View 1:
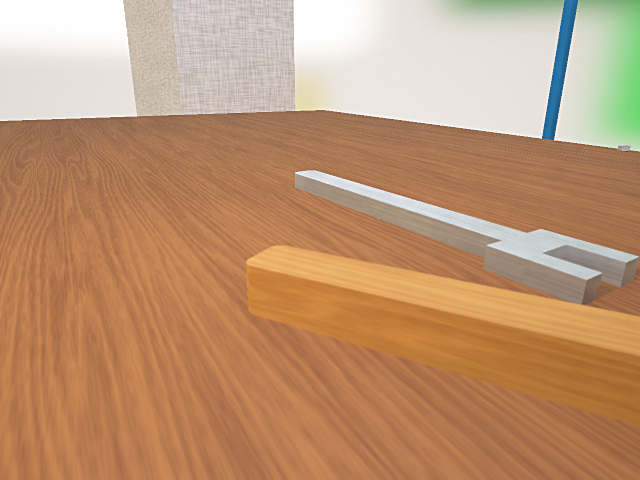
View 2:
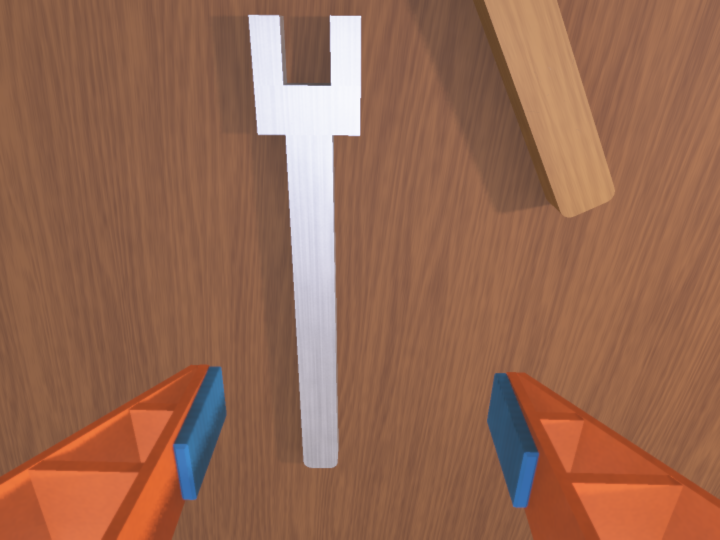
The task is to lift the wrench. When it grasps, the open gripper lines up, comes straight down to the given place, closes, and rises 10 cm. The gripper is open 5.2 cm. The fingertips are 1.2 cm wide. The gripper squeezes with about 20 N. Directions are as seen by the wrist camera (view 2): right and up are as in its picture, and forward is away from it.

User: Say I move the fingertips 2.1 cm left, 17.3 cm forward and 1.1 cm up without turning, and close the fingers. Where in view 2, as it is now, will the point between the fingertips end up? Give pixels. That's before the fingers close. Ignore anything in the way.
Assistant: [319, 294]

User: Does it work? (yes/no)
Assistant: no

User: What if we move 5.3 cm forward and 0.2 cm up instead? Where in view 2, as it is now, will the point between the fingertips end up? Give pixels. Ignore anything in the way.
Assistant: [358, 345]

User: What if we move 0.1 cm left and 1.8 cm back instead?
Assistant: [347, 419]
